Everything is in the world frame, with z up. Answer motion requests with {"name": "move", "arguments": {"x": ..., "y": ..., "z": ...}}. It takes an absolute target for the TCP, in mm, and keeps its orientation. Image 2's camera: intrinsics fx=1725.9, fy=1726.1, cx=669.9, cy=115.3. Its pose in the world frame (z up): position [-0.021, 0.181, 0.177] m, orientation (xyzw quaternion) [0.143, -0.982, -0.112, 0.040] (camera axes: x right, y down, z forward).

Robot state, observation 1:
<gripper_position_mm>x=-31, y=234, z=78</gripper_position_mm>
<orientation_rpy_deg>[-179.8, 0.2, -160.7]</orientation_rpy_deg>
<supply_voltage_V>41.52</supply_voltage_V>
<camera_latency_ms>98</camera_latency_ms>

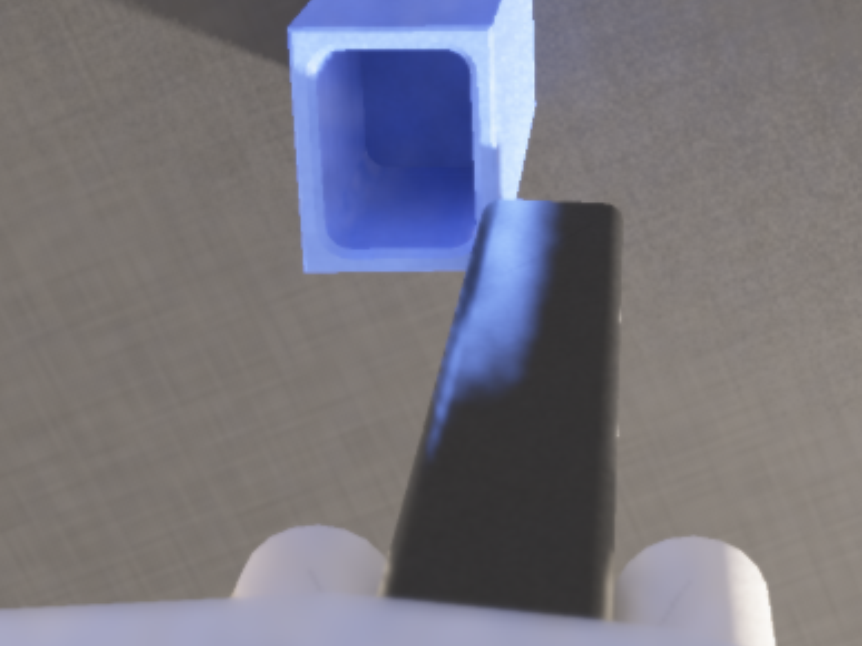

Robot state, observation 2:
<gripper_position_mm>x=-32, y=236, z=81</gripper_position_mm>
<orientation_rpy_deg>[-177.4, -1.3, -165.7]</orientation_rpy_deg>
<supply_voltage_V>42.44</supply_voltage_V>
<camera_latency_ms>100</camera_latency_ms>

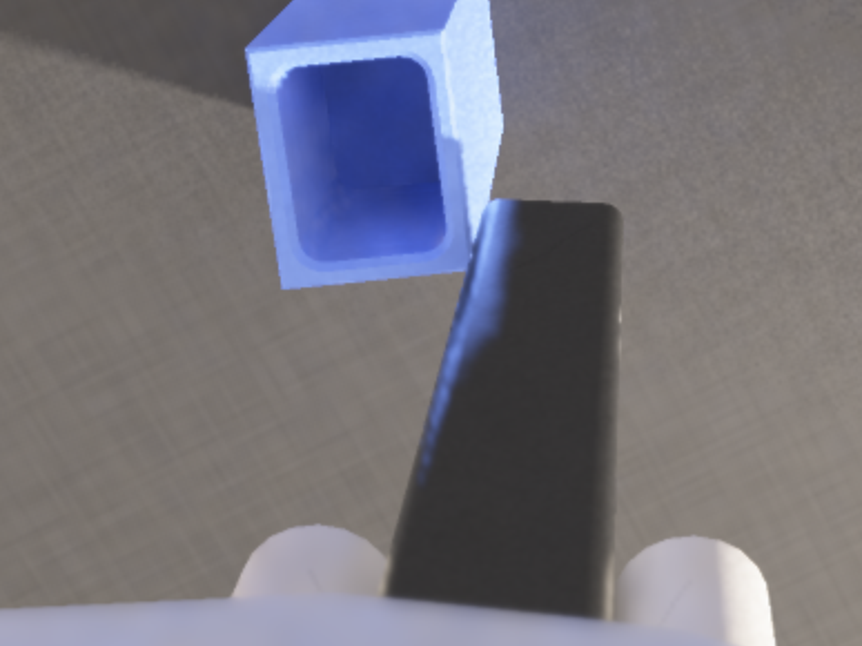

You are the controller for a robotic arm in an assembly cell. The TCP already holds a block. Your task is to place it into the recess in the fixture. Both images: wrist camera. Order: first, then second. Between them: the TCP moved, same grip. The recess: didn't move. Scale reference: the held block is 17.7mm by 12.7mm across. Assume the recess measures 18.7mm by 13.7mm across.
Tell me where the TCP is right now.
x=-32, y=236, z=81

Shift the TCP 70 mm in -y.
{"name": "move", "arguments": {"x": -32, "y": 166, "z": 81}}
